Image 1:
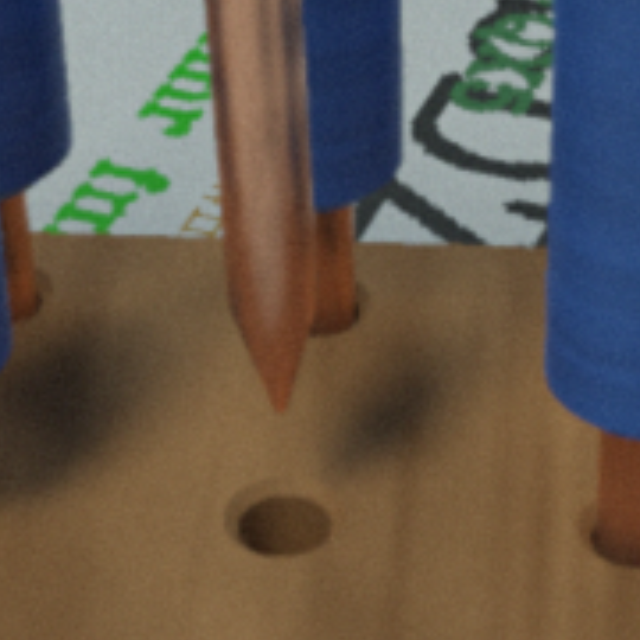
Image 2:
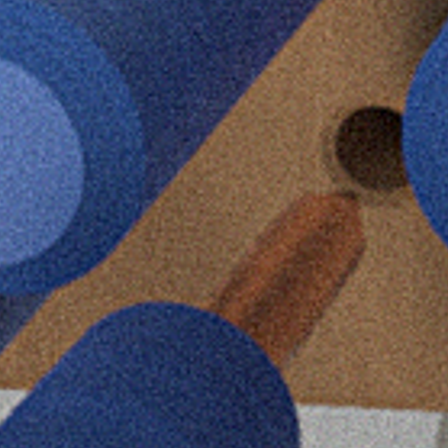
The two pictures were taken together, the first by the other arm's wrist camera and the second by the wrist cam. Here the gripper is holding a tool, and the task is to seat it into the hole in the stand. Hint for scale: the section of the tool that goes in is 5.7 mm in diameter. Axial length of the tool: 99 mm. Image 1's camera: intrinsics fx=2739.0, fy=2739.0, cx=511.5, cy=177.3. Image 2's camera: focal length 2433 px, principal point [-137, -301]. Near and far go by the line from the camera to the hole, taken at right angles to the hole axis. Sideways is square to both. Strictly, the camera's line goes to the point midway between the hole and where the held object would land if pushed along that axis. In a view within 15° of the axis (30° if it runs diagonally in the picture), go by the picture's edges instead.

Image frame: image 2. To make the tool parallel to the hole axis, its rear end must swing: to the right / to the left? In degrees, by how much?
2° right
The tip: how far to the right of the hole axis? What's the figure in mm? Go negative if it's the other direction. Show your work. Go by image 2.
Tip at [351, 196], hole at [377, 152]
Gap along the axis ≈ 9.1 mm
Pushed straight in, it lands at [378, 153]
Its miss has a component of 1.2 px to the right
Scale that way ≈ 14.98 px/mm
Offset = 1.2 / 14.98 = 0.1 mm
Final answer: 0.1
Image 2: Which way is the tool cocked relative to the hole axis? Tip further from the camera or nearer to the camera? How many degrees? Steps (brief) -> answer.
Tip at [351, 196]
30 mm back along its center line: [225, 361]
If it were straight, that would be at [240, 378]
The difference has a component of 6.0 px nearer to the camera
At about 16.4 px/mm, that's 6.0 / 16.4 = 0.4 mm
Its rear end leans asin(0.4 / 30) = 1° that way, so its tip points further from the camera
Final answer: 1° further
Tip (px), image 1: [280, 408]
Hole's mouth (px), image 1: [284, 516]
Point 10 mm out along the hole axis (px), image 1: [279, 398]
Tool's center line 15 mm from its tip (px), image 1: [267, 213]
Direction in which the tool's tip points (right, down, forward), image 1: [0.01, 0.84, 0.54]
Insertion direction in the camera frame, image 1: [-0.01, 0.83, 0.56]
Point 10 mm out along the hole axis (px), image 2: [347, 200]
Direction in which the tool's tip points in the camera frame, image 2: [0.41, -0.11, 0.90]
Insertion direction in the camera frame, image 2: [0.39, -0.14, 0.91]
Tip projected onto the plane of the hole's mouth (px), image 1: [285, 516]
